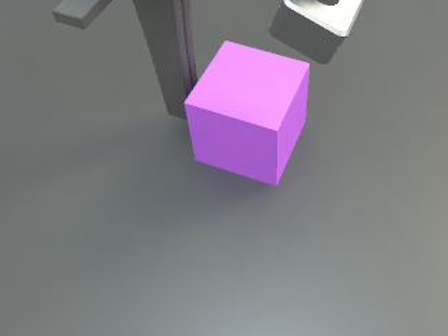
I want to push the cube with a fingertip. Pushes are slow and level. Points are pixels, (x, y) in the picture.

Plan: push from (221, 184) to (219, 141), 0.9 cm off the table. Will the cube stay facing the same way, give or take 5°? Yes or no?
No

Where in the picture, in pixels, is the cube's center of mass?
(251, 113)
